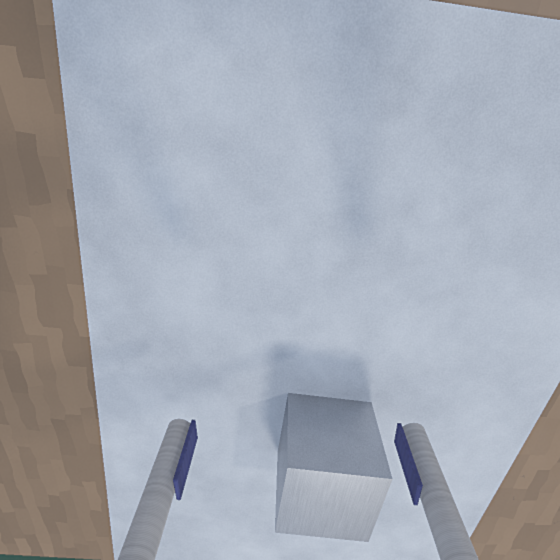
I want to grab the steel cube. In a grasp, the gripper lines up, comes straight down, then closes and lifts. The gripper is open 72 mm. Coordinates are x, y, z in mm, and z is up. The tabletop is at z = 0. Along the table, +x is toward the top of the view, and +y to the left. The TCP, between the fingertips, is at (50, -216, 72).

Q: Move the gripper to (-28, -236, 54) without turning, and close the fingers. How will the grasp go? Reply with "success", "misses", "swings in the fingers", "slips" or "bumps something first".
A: misses

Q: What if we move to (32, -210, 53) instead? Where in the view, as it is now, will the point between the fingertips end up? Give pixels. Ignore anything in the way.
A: (280, 424)
